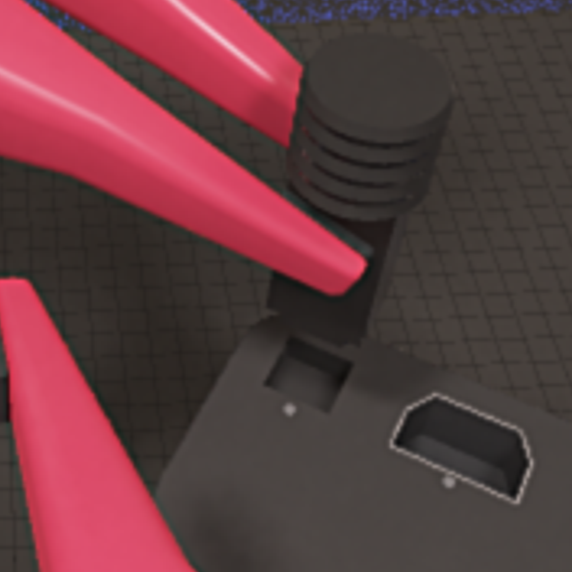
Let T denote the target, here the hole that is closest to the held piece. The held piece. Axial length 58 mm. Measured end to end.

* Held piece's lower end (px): [320, 325]
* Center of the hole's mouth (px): [309, 373]
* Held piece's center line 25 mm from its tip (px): [342, 231]
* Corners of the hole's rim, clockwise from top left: [290, 335], [354, 363], [328, 414], [262, 384]
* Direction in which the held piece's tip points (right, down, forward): [0.02, 0.68, 0.74]
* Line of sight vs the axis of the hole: 36 degrees
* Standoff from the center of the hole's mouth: 19.6 mm
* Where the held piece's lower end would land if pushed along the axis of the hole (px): [305, 389]
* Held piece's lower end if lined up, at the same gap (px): [324, 309]

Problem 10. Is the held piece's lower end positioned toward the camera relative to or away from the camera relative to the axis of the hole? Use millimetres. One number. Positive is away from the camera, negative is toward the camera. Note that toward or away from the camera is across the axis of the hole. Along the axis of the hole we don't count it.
-3.6

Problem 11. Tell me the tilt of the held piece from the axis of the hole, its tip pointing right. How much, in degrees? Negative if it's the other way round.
0

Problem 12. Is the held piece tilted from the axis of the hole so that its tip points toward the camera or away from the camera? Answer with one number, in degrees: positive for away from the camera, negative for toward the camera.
0

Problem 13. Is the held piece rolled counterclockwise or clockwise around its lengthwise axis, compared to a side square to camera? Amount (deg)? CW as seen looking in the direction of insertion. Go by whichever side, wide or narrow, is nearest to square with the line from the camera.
12 degrees clockwise
